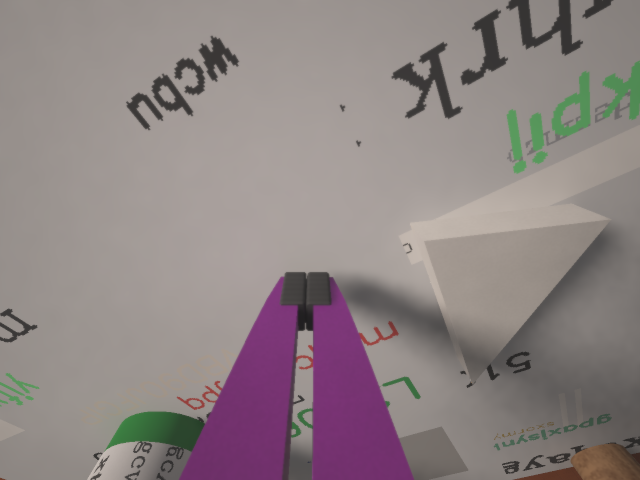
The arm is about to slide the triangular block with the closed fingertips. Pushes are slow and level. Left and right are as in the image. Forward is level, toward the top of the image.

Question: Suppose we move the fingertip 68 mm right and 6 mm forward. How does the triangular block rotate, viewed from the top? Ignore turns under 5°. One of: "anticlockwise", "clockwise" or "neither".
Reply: clockwise

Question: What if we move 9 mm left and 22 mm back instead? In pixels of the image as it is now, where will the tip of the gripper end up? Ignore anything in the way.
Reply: (285, 327)

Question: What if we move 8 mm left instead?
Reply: (285, 285)

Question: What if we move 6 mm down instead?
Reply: (307, 274)

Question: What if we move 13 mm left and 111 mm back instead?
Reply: (289, 436)

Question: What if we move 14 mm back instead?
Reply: (307, 312)

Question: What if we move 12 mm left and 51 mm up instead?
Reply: (238, 454)

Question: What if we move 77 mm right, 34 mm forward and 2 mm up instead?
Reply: (558, 199)
